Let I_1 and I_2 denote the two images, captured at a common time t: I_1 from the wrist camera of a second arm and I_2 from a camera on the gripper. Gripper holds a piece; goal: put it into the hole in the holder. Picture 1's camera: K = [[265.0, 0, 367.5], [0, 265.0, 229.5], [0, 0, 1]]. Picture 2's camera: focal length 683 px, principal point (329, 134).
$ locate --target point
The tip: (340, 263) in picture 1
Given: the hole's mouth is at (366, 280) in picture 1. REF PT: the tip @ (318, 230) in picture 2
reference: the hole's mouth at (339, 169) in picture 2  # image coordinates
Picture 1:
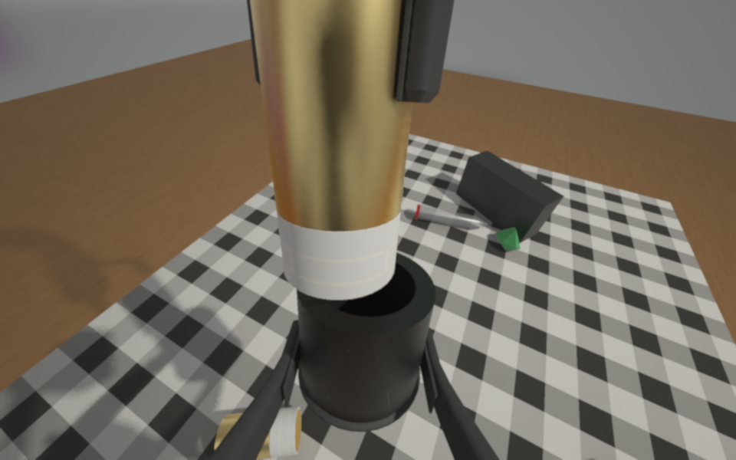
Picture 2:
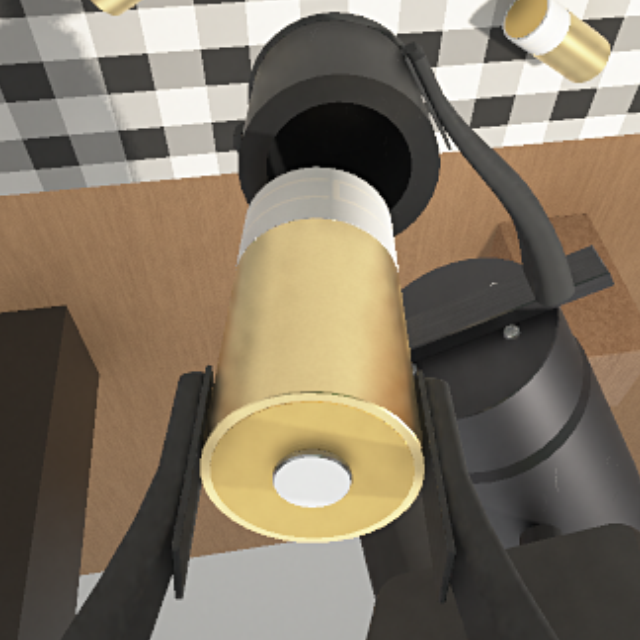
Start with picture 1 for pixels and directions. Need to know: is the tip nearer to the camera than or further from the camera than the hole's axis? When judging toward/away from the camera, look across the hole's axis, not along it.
Nearer
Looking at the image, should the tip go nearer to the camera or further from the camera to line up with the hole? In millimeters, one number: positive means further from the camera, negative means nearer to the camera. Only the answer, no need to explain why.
6.3
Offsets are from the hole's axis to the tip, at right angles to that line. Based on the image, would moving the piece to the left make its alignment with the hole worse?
Yes
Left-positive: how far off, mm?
8.8 mm
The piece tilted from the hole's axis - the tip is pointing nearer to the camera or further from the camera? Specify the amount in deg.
Further, 1°
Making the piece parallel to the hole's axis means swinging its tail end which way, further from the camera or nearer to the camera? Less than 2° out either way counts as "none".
none
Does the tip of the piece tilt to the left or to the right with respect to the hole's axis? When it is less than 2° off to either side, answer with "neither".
neither
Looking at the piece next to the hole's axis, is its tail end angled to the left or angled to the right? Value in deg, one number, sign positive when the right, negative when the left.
-1
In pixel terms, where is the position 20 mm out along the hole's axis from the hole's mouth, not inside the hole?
(371, 228)
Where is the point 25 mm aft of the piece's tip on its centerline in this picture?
(339, 184)
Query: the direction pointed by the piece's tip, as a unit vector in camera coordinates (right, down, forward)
[-0.04, 0.89, 0.46]
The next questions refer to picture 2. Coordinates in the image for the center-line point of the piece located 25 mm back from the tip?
(316, 305)
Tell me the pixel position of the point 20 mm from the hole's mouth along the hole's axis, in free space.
(342, 215)
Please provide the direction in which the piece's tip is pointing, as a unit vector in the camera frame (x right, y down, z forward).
[0.00, -0.46, 0.89]
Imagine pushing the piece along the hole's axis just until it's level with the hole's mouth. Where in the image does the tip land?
(318, 204)
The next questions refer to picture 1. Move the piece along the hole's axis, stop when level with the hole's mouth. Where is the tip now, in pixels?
(339, 291)
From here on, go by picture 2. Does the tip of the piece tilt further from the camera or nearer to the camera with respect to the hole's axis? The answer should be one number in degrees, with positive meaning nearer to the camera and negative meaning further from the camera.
1
